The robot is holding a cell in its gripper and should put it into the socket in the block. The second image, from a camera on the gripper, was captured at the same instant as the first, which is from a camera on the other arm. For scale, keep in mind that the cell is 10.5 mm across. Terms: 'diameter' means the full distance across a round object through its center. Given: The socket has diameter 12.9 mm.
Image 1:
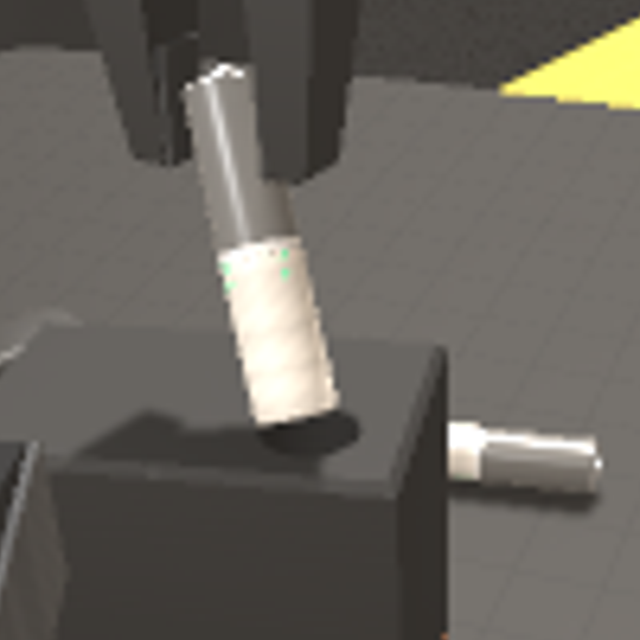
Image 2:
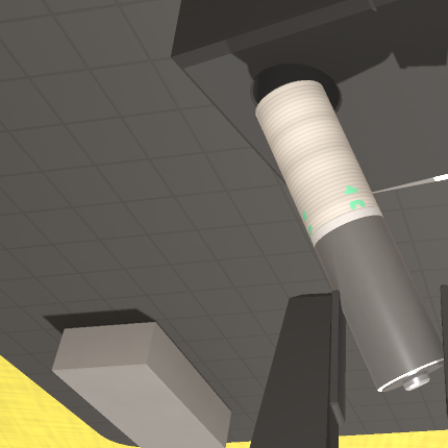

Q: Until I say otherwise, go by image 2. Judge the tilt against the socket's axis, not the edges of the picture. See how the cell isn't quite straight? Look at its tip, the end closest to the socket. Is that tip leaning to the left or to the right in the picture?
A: Left
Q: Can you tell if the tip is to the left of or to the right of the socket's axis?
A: Left
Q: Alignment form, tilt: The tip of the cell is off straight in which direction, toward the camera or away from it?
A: The tip is off straight by 12° toward the camera.
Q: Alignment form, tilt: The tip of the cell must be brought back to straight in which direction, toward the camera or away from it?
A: The tip must be brought back 12° away from the camera.
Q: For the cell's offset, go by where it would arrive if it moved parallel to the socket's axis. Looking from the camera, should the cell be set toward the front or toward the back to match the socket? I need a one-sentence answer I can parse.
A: It should be set toward the back.
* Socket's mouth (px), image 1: (310, 429)
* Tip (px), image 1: (297, 417)
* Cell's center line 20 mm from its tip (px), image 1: (262, 262)
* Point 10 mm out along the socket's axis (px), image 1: (306, 360)
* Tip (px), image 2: (288, 99)
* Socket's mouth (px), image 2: (296, 96)
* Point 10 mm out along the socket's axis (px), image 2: (291, 149)
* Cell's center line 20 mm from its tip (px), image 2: (343, 220)
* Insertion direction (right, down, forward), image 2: [-0.02, -0.87, 0.49]
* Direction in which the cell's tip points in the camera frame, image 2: [-0.42, -0.89, 0.19]
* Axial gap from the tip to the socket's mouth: 3.4 mm
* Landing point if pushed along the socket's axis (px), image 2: (290, 81)
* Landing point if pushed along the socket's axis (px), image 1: (299, 441)
